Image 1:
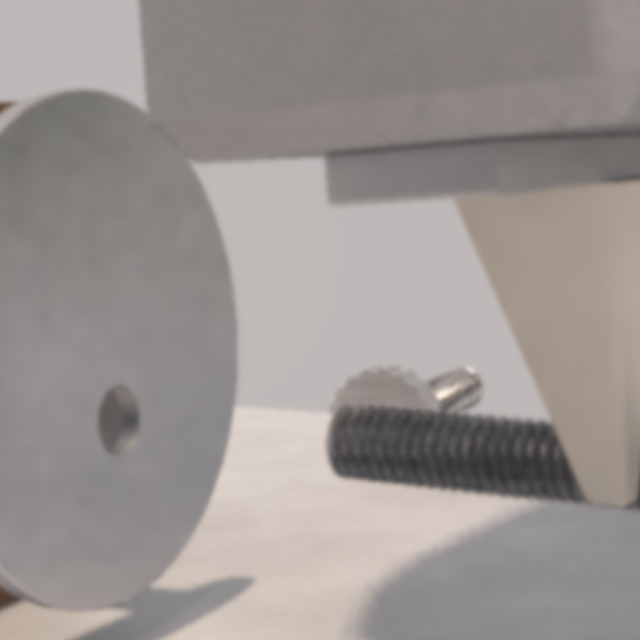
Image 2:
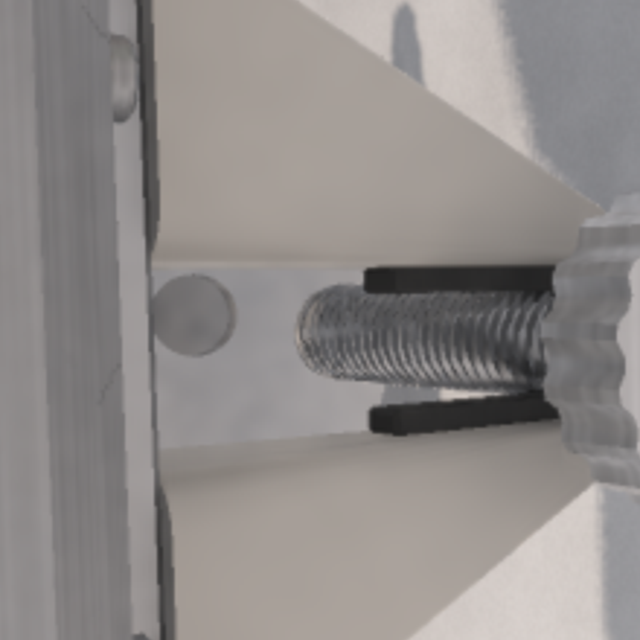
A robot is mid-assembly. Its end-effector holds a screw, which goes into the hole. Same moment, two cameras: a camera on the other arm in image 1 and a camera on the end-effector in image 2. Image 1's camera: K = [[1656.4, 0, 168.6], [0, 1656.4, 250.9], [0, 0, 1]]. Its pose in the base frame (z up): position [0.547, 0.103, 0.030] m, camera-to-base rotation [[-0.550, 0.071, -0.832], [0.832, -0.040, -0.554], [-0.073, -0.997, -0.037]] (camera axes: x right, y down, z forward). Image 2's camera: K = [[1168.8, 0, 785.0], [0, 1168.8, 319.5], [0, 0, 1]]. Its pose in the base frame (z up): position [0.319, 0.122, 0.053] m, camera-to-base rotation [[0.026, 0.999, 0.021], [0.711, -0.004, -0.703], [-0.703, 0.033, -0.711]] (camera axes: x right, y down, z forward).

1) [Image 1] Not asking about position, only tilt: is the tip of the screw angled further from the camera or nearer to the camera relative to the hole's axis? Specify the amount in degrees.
0.5 degrees further
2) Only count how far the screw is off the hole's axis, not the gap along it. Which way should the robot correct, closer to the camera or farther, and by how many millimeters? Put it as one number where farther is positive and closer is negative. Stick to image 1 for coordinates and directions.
+2.0 mm
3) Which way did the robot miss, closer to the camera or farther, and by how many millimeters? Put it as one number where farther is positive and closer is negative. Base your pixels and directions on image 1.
-2.0 mm
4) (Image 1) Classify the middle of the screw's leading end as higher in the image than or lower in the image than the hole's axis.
lower
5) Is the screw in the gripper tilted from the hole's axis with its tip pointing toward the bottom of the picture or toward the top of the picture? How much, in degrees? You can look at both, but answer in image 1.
3.9 degrees up
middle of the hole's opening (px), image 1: (119, 421)
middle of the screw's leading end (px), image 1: (342, 440)
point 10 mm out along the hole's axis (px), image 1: (168, 422)
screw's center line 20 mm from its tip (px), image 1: (462, 452)
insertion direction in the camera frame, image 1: [-0.83, 0.04, 0.55]
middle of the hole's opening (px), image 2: (194, 315)
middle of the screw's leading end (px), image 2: (338, 331)
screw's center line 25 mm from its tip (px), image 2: (454, 336)
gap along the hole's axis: 43.8 mm
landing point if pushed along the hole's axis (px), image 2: (208, 330)
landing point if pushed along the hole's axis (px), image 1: (112, 434)
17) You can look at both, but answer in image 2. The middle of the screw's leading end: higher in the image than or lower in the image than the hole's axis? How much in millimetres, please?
2.3 mm lower
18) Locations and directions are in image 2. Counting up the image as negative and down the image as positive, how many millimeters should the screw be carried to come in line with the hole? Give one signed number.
-2.3 mm
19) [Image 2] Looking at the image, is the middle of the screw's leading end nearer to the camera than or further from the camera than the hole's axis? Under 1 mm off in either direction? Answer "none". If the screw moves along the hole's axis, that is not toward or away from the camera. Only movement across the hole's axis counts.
further
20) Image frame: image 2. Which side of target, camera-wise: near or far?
Far.
